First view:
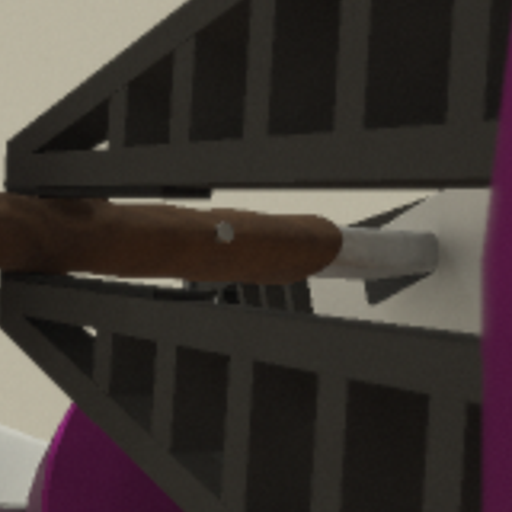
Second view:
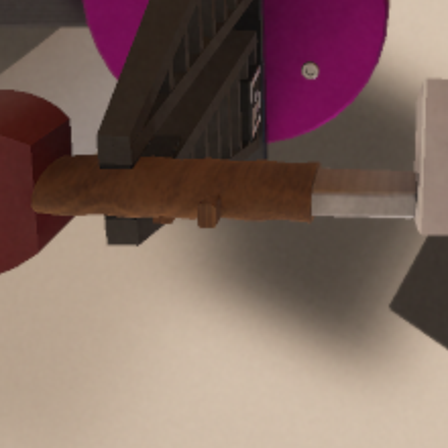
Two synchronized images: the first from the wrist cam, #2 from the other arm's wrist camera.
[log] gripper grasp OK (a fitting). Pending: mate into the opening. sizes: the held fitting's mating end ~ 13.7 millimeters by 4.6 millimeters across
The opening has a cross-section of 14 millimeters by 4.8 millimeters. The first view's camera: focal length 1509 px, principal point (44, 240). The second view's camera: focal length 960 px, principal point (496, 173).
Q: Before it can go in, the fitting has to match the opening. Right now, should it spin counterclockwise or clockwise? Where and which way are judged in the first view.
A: counterclockwise
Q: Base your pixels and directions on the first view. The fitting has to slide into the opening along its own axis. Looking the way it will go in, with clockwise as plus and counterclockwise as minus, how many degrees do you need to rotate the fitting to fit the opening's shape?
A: -15.3°
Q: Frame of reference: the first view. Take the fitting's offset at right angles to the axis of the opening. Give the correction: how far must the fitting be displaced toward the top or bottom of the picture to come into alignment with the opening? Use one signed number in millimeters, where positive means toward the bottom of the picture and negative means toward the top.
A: +2 mm
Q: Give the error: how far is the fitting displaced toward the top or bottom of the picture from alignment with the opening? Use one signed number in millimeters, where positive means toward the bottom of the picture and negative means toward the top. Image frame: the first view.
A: -2 mm
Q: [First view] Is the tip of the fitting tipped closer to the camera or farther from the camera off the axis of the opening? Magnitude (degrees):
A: 0.0°
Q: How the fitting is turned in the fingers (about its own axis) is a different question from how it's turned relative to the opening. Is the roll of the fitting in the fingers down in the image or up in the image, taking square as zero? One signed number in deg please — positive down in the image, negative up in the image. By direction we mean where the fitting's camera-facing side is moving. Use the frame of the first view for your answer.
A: -7.6
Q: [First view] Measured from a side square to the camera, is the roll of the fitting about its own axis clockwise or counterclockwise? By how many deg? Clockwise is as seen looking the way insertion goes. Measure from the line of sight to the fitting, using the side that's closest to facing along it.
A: 7.6° counterclockwise
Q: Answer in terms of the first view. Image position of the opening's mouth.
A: (399, 270)
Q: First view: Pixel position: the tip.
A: (402, 257)
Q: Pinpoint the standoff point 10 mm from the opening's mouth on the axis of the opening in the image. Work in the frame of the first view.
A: (328, 266)
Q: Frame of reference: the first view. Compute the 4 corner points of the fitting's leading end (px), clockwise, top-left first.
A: (368, 244), (438, 232), (439, 270), (369, 280)
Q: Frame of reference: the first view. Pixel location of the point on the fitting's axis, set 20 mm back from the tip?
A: (257, 248)
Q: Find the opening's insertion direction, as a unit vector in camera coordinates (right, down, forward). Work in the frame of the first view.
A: [0.91, 0.05, 0.41]
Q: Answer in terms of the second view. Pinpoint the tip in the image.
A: (415, 194)
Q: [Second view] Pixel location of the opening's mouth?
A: (416, 187)
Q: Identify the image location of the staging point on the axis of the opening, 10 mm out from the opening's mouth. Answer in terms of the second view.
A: (356, 185)
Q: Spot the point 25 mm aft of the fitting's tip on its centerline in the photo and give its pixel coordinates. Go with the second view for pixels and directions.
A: (263, 189)
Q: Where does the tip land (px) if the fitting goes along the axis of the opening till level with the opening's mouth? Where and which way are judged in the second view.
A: (416, 194)
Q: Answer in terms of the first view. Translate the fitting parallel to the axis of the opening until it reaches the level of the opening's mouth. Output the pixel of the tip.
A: (403, 257)
